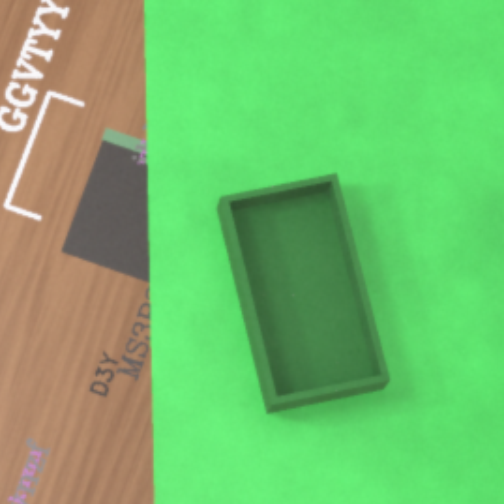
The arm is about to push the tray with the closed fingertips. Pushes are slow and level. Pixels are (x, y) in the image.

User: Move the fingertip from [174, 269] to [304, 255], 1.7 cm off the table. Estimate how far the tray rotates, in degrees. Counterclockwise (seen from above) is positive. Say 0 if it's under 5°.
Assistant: -33
